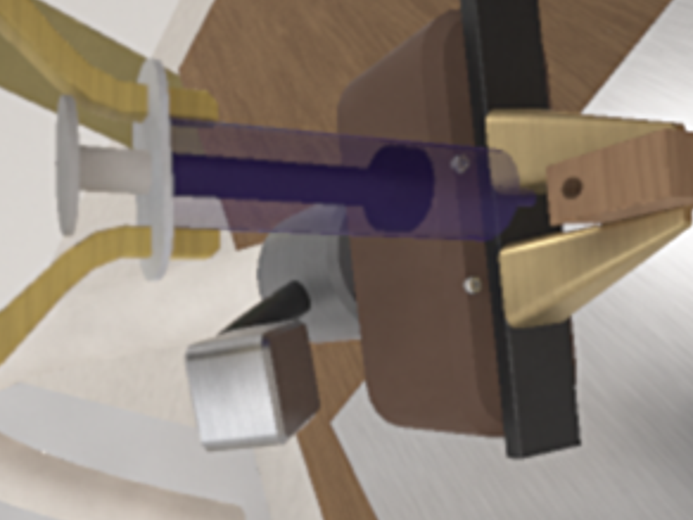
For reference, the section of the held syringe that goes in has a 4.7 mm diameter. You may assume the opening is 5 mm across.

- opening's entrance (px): (571, 188)
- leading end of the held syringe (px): (529, 198)
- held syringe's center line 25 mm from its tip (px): (436, 192)
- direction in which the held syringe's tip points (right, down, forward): [0.94, -0.04, 0.34]
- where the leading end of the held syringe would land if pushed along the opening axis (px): (550, 198)
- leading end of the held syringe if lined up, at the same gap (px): (550, 187)

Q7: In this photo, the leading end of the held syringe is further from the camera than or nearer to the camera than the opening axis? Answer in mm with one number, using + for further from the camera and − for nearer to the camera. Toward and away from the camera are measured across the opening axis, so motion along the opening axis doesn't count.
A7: 4.9

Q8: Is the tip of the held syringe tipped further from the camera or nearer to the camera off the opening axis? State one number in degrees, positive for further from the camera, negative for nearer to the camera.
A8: -11

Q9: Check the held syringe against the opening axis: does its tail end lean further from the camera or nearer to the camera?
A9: further

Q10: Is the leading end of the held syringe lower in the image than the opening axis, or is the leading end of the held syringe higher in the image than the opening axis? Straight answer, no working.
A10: lower

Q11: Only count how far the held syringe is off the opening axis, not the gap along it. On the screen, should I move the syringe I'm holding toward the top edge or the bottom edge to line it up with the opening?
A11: top
